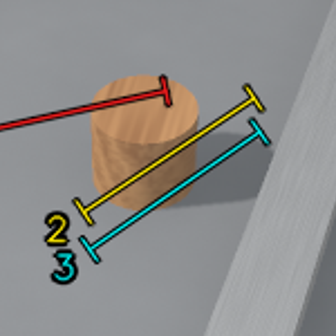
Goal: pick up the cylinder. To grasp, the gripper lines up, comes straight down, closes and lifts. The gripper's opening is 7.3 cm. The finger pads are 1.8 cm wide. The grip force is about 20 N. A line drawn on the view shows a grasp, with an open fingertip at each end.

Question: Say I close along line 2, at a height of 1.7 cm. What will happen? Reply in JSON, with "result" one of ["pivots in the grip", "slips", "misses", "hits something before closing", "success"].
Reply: {"result": "success"}
